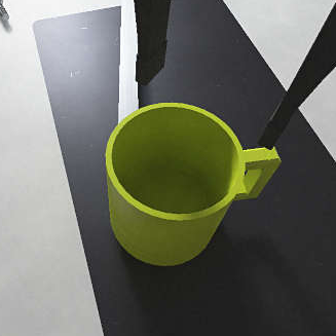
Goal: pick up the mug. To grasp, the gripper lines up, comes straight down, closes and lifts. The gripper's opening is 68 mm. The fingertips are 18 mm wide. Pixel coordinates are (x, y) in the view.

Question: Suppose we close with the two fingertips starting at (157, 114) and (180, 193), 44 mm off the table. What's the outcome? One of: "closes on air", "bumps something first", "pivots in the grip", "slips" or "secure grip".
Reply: secure grip
